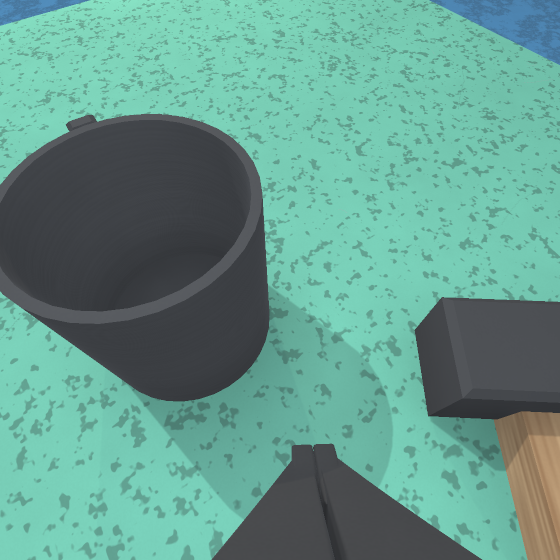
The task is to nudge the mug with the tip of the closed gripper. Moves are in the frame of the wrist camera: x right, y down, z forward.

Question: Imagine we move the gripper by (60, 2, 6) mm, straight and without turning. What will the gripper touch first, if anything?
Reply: Nothing

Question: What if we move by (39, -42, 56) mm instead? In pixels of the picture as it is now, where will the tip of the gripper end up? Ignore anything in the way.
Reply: (388, 302)

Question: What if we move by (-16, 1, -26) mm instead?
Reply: (250, 516)

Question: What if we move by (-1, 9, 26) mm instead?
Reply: (303, 445)

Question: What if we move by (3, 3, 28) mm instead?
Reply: (312, 427)

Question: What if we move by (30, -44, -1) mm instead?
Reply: (417, 306)

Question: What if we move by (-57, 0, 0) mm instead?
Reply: (119, 455)

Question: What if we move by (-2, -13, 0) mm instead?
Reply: (306, 412)
